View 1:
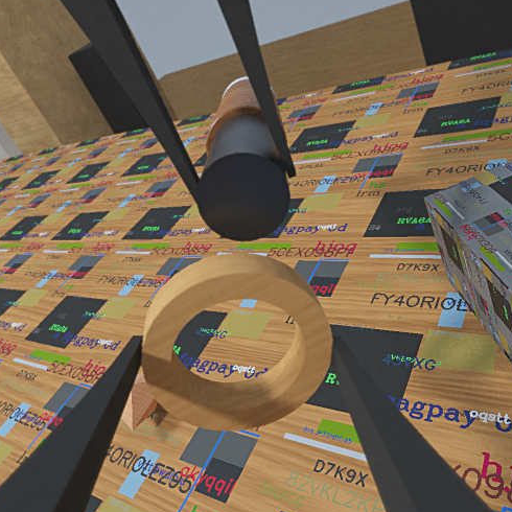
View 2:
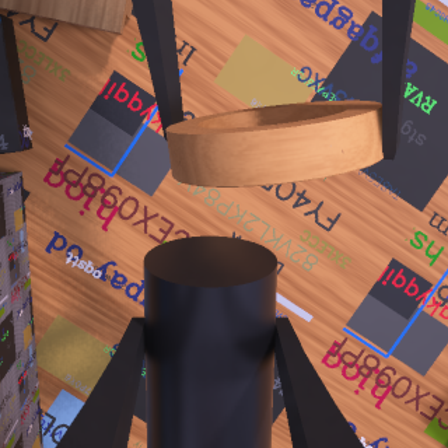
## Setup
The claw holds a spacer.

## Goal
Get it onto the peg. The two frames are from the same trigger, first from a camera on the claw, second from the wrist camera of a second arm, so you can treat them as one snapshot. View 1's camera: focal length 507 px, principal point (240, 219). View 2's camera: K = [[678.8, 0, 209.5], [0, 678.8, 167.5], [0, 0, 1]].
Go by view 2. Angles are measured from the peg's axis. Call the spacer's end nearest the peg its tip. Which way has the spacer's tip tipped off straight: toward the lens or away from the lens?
Toward the lens, by 4°.

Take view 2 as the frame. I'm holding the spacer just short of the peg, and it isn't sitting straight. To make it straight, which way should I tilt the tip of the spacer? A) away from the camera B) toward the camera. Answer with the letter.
A

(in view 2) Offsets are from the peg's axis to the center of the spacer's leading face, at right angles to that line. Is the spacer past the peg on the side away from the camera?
Yes

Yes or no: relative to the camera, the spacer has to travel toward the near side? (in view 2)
Yes

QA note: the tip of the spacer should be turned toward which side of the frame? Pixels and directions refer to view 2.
Left

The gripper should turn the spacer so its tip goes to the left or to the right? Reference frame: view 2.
So the tip goes to the left.

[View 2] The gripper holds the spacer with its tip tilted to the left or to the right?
The tip is tilted to the right.

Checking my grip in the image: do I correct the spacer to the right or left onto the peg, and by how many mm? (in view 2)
Left, 13 mm

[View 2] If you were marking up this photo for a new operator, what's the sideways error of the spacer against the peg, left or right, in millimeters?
Right, 13 mm

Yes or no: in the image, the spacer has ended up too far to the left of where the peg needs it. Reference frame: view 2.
No
